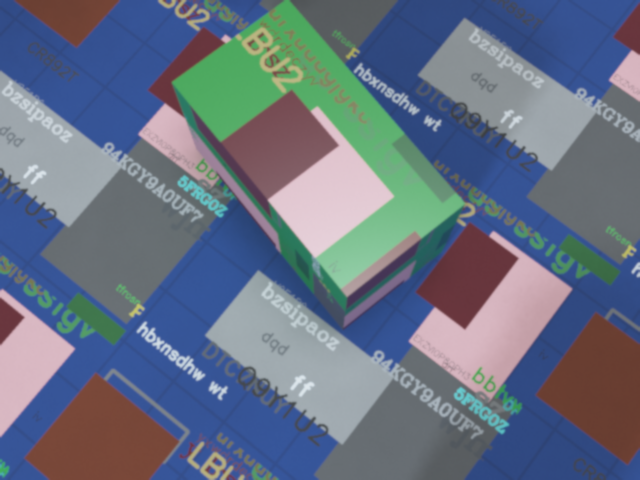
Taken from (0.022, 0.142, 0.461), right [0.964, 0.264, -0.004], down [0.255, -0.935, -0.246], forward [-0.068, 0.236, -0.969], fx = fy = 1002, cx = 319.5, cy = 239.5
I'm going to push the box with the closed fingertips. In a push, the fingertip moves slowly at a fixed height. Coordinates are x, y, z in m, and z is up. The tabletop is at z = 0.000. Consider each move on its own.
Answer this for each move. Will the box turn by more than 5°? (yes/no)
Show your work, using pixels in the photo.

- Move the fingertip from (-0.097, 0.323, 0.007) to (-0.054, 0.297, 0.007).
Center of mass: (316, 173)
Path: (187, 59) to (255, 129)
Looking along the push, its line passes 0.001 m left of the center of mass.
That leaves almost no lever to turn it.
Answer: no

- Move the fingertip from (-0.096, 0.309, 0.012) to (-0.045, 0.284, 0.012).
Center of mass: (316, 173)
Path: (177, 82) to (266, 155)
Looking along the push, its line passes 0.002 m right of the center of mass.
That leaves almost no lever to turn it.
Answer: no
